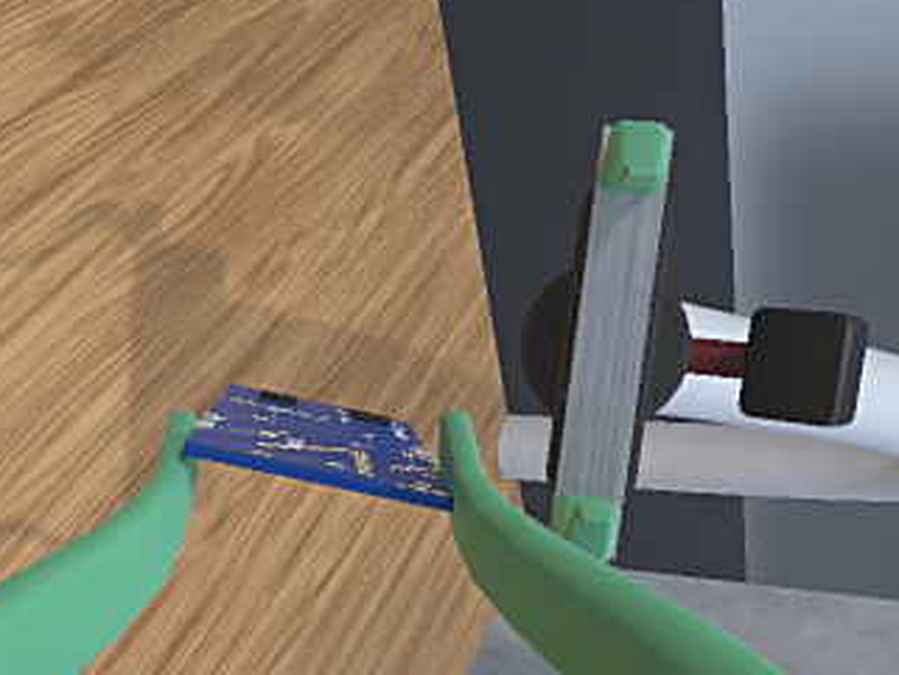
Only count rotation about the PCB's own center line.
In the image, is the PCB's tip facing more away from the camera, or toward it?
Away
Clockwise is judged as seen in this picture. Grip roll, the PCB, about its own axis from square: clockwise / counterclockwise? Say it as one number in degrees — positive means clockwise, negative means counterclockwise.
+12
